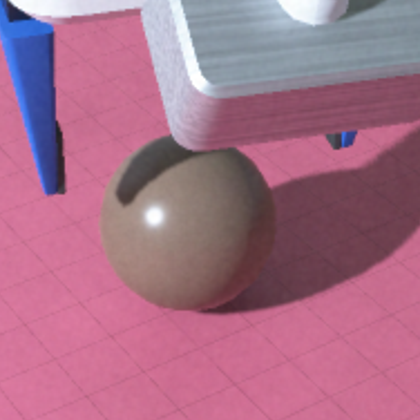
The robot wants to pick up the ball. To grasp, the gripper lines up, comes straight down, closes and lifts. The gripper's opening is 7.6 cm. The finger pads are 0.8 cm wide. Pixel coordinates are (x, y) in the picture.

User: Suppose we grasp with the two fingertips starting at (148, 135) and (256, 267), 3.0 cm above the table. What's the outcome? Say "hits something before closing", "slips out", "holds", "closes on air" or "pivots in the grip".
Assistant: holds
